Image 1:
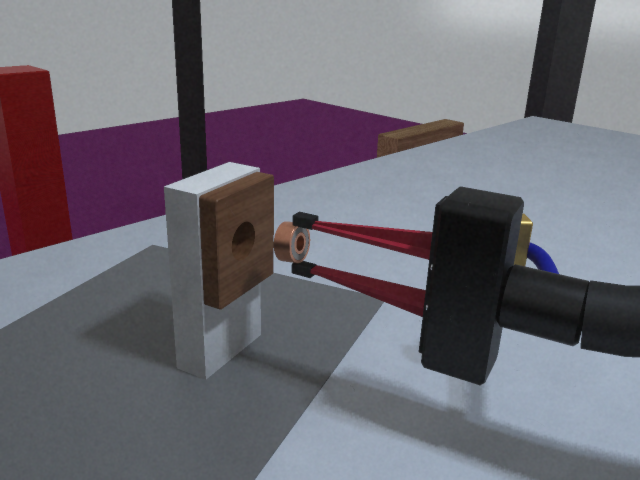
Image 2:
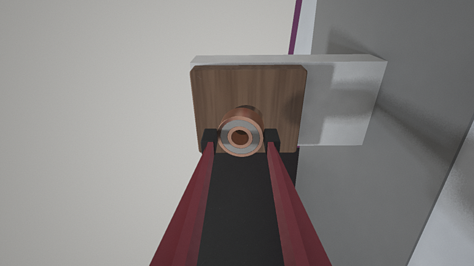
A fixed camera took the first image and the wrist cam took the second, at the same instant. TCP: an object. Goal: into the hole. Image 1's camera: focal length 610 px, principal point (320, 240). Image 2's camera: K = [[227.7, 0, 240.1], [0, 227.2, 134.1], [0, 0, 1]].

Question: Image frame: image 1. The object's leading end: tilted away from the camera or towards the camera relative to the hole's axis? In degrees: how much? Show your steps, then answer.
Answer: Leading end at (284, 241)
10 mm back along its center line: (294, 242)
If it were straight, that would be at (294, 243)
The difference has a component of 0.3 px towards the camera
At about 0.54 px/mm, that's 0.3 / 0.54 = 0.6 mm
Its rear end leans asin(0.6 / 10) = 3° that way, so its leading end points away from the camera
So: Away, 3°
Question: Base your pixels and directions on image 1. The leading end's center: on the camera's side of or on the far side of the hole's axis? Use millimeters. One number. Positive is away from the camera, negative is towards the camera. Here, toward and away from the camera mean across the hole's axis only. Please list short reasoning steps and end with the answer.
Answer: Image 1: leading end at (284, 241), hole at (243, 241)
Image 2: leading end at (242, 127), hole at (245, 122)
Let g be the gap along the axis, d the offset away from image 1's camera, and s the offset downward in image 1
s ≈ -8.8 mm
In image 1 it looks 34.5 mm out along the axis: 0.84 g + 0.54 d + 0.01 s = 34.5
In image 2 it looks 4.5 mm out along the axis: 0.45 g - 0.77 d + 0.44 s = 4.5
Solving: g = 35.0 mm, d = 9.6 mm
So: +9.6
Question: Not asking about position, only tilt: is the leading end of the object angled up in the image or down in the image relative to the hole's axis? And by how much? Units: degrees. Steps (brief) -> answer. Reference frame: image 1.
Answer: Leading end at (284, 241)
10 mm back along its center line: (294, 242)
If it were straight, that would be at (294, 243)
The difference has a component of 1.2 px up in the image
At about 1.15 px/mm, that's 1.2 / 1.15 = 1.0 mm
Its rear end leans asin(1.0 / 10) = 6° that way, so its leading end points down in the image
So: Down, 6°
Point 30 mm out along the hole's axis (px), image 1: (272, 248)
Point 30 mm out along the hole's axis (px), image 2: (246, 137)
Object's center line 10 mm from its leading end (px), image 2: (240, 133)
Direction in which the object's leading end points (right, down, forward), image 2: [0.12, -0.49, 0.86]
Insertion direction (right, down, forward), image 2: [0.00, -0.50, 0.87]
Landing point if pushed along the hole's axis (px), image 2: (242, 110)
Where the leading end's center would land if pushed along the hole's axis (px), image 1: (251, 232)
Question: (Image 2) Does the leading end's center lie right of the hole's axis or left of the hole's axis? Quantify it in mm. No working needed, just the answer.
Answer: Left, 3.2 mm
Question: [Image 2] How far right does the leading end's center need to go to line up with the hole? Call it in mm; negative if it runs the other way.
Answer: +3.2
